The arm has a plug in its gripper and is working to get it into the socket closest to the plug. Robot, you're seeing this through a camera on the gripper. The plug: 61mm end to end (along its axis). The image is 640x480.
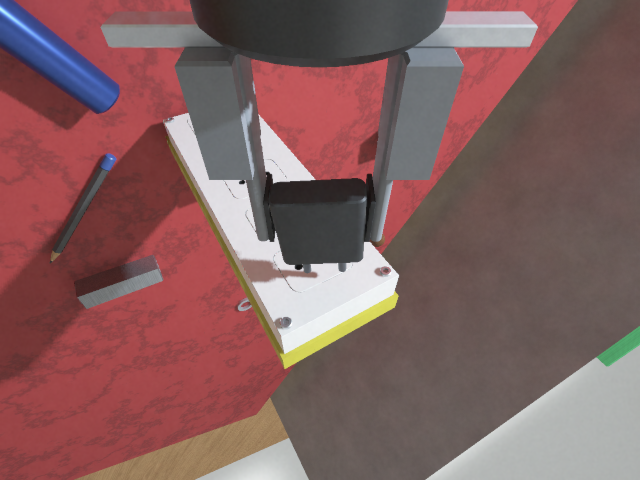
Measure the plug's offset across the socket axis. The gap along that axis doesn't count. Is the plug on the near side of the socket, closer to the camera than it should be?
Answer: Yes
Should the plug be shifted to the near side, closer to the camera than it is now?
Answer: No
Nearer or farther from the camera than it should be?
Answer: nearer
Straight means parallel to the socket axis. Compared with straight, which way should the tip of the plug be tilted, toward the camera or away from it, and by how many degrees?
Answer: Toward the camera, 3°
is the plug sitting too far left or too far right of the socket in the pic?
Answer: too far right
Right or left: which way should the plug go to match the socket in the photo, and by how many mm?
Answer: Left, 7 mm
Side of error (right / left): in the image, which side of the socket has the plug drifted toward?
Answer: Right
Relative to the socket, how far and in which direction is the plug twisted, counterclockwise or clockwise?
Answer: It's twisted 30° clockwise.
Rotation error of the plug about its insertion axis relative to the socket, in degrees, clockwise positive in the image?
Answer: +30
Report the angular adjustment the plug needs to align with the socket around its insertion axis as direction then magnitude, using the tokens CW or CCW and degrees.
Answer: CCW 30
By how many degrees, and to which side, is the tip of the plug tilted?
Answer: 4° to the right
